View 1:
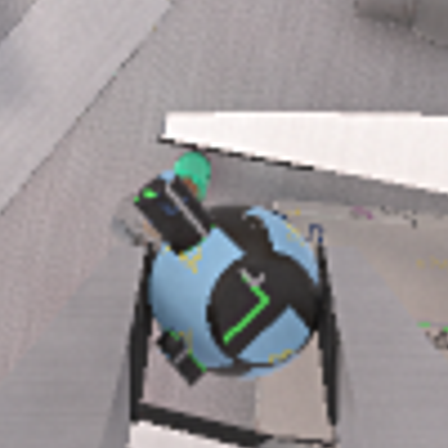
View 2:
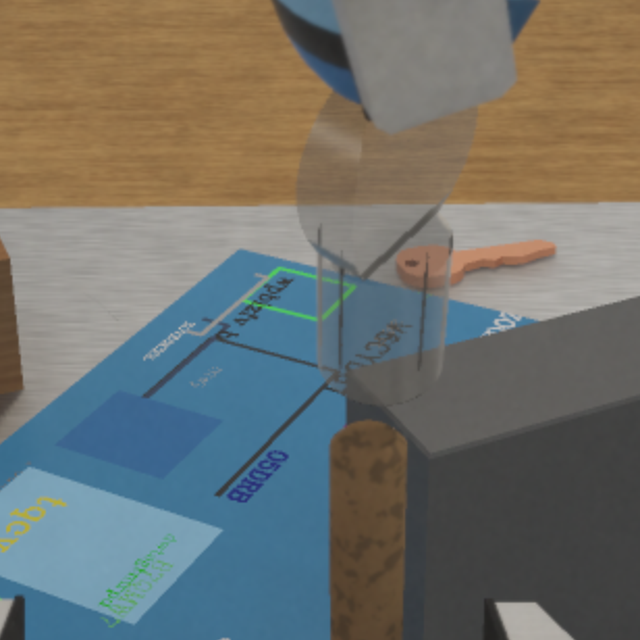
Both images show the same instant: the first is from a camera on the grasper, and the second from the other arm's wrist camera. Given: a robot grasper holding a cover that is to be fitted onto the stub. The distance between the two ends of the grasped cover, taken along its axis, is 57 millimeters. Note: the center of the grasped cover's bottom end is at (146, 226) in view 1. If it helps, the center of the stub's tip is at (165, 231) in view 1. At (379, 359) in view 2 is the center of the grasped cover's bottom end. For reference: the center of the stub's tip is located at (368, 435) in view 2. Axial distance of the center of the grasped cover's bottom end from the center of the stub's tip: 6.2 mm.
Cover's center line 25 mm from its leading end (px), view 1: (190, 257)
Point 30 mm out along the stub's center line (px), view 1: (154, 258)
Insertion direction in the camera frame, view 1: [-0.03, 0.05, 1.00]
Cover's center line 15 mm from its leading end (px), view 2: (385, 238)
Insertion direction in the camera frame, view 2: [0.01, 0.88, 0.48]
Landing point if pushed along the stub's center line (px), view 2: (378, 418)
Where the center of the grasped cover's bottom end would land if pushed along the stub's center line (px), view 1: (149, 221)
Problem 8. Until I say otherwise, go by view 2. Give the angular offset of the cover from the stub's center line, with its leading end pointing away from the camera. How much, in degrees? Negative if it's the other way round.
17
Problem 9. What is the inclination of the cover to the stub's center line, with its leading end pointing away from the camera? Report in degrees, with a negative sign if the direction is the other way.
17
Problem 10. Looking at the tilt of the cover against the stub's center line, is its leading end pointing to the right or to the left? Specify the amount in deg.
1 degree left
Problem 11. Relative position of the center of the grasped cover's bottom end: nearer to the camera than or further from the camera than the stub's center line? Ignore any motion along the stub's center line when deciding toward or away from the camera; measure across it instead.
Further
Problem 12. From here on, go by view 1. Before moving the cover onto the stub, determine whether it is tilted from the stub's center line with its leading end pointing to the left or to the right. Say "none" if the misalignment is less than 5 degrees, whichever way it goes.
Left
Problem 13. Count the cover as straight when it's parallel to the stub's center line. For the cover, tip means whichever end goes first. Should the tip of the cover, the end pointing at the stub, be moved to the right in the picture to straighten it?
Yes
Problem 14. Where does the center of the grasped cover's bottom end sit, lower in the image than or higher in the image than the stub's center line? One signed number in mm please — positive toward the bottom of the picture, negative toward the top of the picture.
-1.6
